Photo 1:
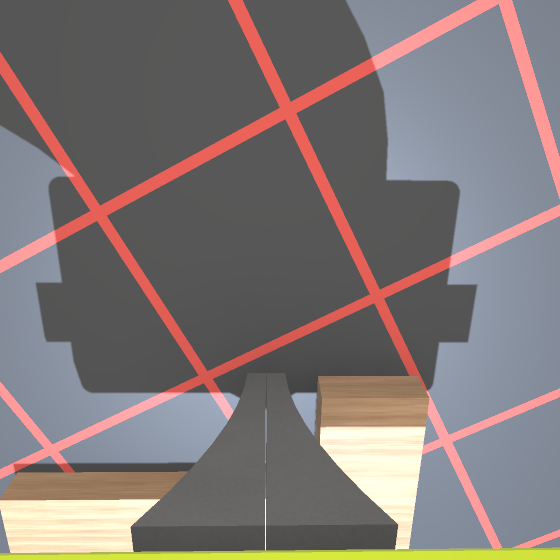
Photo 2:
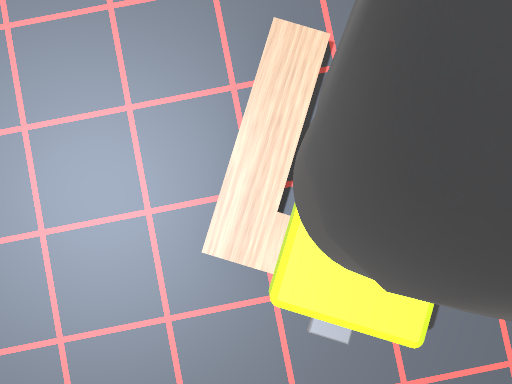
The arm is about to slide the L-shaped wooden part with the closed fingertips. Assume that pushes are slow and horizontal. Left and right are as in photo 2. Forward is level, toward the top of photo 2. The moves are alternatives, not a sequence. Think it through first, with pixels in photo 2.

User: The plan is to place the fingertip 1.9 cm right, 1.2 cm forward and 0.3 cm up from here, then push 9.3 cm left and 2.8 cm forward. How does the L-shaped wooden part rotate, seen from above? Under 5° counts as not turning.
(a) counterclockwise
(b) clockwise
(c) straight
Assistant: Center of mass: (274, 166)
Path: (380, 177) to (195, 121)
Looking along the push, its line passes 1.0 cm right of the center of mass.
Pushing on the right turns it counterclockwise.
Answer: a

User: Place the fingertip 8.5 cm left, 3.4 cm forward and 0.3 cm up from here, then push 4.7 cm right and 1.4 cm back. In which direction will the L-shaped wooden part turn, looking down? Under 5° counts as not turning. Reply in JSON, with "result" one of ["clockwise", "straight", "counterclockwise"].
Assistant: Center of mass: (274, 166)
Path: (173, 133) to (267, 161)
Looking along the push, its line passes 0.1 cm left of the center of mass.
That leaves almost no lever to turn it.
Answer: {"result": "straight"}
